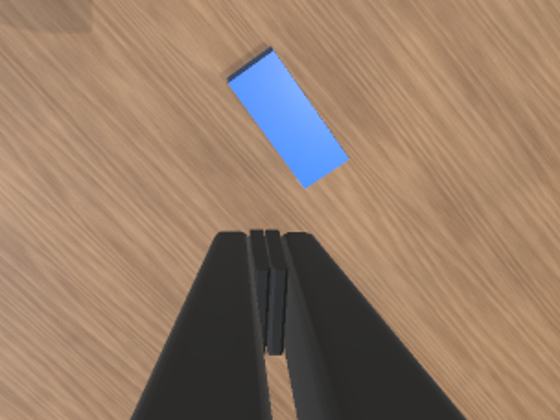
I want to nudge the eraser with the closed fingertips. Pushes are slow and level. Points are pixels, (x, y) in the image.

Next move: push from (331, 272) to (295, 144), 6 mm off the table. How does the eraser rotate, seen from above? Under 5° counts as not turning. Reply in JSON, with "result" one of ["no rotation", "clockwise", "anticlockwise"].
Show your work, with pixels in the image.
In the image, it goes mostly up.
The center of mass is at (288, 118).
The push's line passes through the center of mass.
Pushing up, through the center of mass, slides it with almost no turn.
Answer: {"result": "no rotation"}
